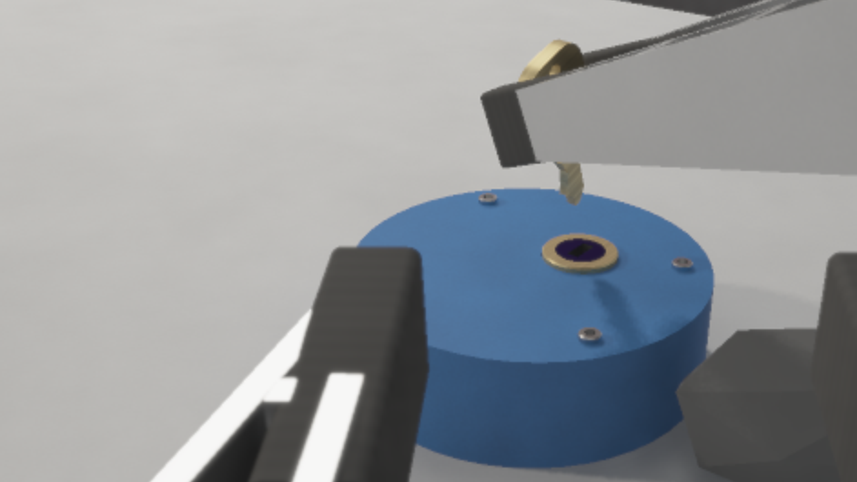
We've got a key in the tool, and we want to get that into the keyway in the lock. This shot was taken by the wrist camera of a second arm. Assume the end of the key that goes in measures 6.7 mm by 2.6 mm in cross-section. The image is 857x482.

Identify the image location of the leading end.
(573, 201)

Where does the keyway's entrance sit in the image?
(580, 250)

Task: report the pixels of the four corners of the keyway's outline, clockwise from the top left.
(566, 253), (583, 243), (593, 246), (577, 257)

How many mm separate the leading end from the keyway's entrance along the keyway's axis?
12.6 mm

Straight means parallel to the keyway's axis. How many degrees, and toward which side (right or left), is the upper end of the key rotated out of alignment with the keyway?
10.1° to the left

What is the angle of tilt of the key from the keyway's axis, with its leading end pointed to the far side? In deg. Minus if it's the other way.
18.7

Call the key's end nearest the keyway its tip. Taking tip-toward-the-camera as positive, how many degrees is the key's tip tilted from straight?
-18.7 degrees

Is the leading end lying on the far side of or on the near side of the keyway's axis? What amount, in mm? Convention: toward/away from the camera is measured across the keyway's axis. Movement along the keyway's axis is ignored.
1.4 mm to the far side

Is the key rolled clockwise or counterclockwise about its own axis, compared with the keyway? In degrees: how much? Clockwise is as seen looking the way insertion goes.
Hard to tell from this view: somewhere between 15.0° clockwise and 17.0° counterclockwise. A closer look or another angle would help.
